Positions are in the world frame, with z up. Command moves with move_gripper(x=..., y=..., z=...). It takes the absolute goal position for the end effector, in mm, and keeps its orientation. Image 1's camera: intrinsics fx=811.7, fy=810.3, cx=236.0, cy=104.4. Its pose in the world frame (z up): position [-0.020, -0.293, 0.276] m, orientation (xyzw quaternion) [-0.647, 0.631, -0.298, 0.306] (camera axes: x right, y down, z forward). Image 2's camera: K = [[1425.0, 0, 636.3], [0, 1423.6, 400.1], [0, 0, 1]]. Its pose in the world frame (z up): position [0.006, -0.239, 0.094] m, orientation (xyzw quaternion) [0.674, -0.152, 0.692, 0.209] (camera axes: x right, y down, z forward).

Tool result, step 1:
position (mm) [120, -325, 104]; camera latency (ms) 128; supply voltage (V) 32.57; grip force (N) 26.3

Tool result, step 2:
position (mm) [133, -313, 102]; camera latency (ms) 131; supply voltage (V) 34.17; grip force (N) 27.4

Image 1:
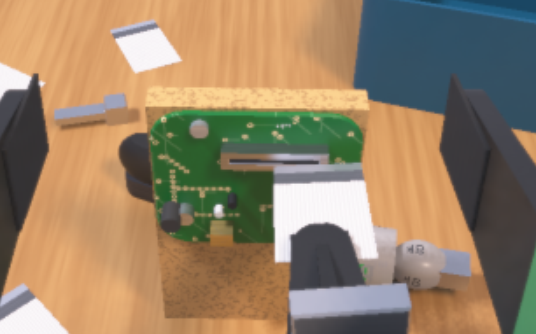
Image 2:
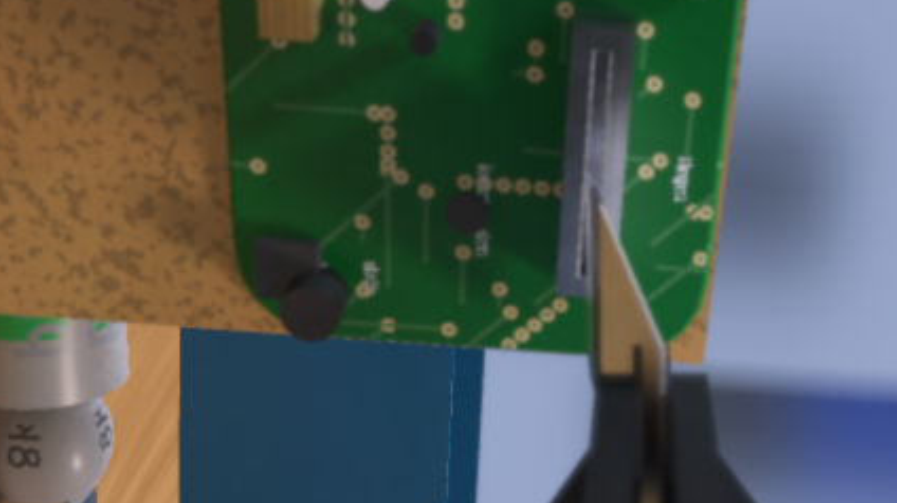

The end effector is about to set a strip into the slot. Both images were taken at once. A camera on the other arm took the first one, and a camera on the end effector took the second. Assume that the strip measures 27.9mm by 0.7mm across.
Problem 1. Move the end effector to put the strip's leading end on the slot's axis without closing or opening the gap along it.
move_gripper(x=133, y=-299, z=102)
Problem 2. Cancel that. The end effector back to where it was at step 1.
move_gripper(x=120, y=-325, z=104)
